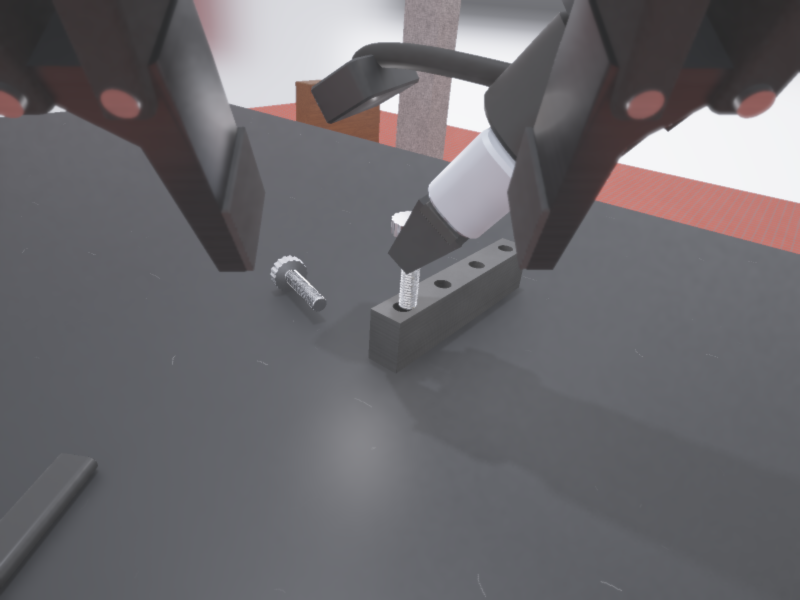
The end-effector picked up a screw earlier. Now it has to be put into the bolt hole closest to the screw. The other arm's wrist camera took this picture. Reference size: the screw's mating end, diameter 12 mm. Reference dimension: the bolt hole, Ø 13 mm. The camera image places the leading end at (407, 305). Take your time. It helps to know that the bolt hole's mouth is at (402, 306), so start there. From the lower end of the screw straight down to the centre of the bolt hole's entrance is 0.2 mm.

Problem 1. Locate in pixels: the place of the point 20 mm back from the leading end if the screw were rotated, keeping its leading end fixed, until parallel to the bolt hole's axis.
(410, 278)
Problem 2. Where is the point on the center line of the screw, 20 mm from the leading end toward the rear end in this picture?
(410, 278)
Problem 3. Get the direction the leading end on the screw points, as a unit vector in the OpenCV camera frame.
[-0.07, 0.86, 0.50]
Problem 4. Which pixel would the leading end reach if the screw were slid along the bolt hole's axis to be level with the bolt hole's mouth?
(407, 305)
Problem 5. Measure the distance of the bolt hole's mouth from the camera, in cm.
34.1 cm
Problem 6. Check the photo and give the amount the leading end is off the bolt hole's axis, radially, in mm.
4.2 mm
